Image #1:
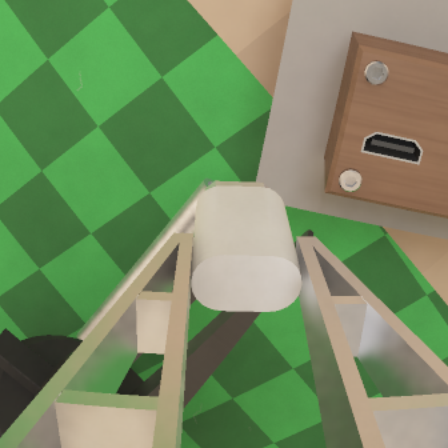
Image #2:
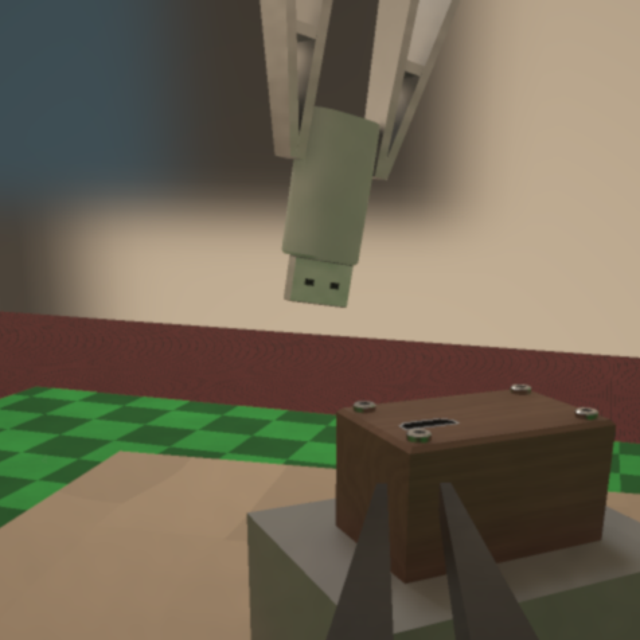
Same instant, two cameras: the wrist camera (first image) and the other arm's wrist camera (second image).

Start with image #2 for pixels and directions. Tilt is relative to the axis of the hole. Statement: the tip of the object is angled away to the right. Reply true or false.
false
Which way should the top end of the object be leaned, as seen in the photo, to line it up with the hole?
Left
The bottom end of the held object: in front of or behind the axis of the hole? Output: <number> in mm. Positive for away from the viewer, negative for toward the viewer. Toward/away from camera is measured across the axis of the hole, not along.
-22.6
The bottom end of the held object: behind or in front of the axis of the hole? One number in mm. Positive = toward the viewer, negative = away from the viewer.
+22.6
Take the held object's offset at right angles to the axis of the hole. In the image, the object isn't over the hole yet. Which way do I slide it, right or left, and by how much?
Right, 26.5 mm
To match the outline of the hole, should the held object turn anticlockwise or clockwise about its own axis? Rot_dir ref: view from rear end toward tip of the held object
Clockwise
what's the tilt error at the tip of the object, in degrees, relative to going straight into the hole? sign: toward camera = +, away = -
+5°
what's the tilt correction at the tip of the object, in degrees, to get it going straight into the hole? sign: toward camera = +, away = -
-5°
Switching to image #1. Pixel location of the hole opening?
(393, 147)
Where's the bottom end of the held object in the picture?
(238, 191)
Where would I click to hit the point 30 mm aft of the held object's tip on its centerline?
(244, 262)
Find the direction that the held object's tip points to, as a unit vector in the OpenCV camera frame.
[0.00, -0.27, 0.96]
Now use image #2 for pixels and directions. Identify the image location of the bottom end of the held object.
(313, 303)
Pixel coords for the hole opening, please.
(427, 423)
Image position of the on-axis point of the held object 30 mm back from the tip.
(336, 152)
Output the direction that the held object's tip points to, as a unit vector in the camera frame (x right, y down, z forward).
[-0.17, 0.95, 0.27]
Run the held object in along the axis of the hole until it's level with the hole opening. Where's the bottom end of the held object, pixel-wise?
(313, 449)
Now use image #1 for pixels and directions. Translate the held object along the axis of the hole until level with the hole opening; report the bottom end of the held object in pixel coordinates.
(255, 147)
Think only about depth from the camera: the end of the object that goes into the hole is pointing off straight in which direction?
Toward the camera
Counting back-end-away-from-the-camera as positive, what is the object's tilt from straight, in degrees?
2 degrees
